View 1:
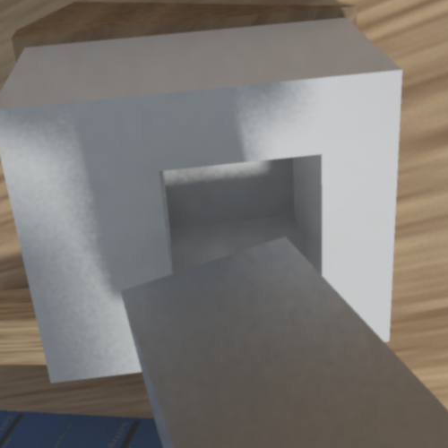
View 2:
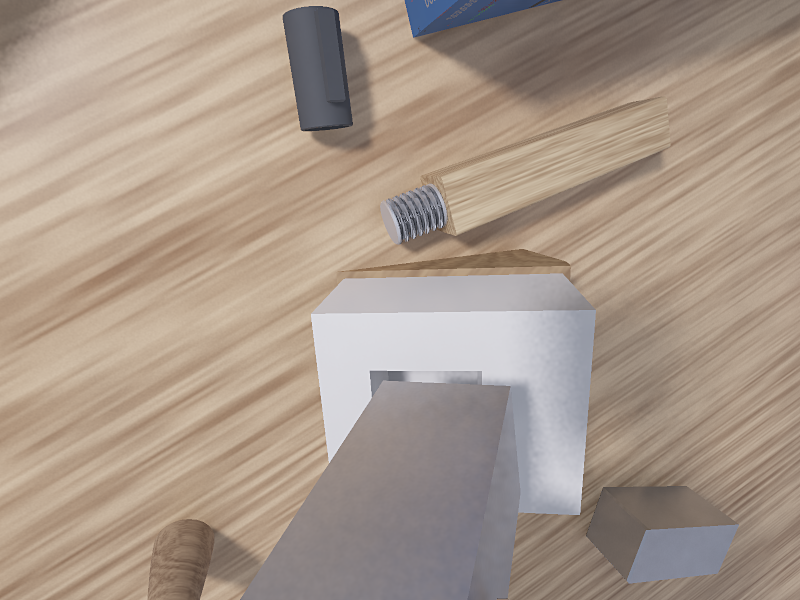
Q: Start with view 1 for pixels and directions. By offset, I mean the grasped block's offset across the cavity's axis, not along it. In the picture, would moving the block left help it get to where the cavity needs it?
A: No
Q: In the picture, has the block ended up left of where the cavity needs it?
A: Yes
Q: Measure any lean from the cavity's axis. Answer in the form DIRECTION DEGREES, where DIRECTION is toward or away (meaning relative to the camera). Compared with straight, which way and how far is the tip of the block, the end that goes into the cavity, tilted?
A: away 5
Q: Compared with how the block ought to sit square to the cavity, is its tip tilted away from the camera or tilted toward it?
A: Away from the camera
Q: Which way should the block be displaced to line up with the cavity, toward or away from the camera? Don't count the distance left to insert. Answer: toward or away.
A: toward
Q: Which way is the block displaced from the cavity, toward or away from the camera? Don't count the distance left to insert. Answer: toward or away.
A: away
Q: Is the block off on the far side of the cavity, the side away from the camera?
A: Yes
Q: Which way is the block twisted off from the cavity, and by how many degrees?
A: Counterclockwise, 5°
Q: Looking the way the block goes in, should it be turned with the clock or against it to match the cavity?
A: With it
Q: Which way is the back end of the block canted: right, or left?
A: It's canted right.
